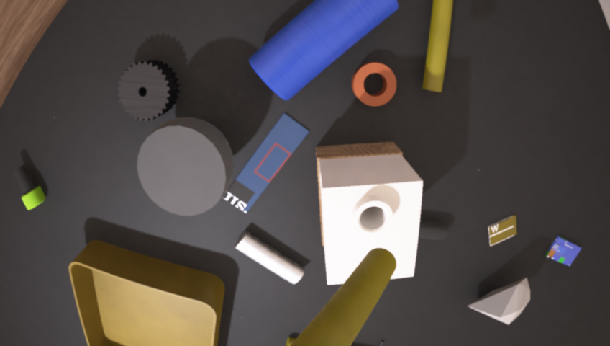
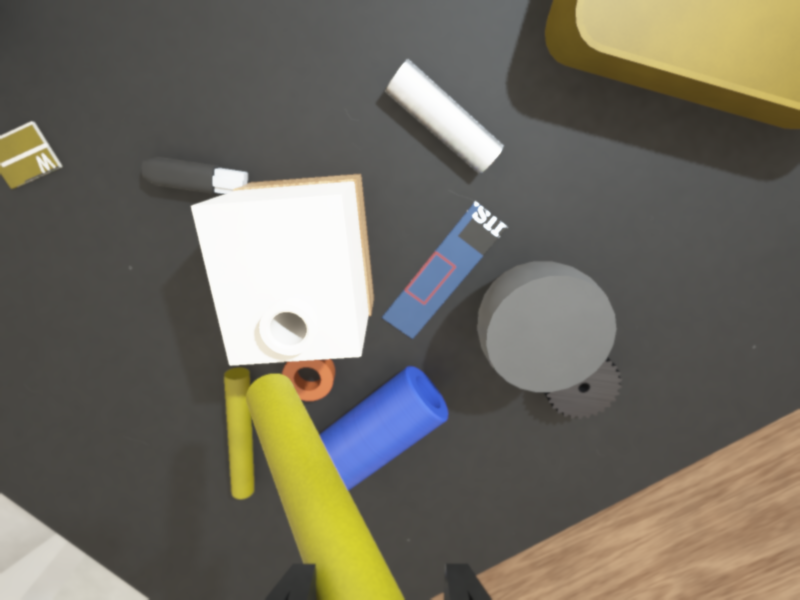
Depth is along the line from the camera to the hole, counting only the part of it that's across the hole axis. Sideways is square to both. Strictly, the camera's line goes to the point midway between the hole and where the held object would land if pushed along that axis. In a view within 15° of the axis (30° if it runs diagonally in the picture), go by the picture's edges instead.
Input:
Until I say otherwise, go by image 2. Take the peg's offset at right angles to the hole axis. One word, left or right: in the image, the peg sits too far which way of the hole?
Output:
right
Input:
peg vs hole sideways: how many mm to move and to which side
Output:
5 mm, left
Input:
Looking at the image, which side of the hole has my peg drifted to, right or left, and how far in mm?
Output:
Right, 5 mm
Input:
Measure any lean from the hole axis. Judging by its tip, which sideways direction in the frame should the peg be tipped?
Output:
Right
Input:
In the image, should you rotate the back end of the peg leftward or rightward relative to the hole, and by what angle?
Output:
Leftward, 28°
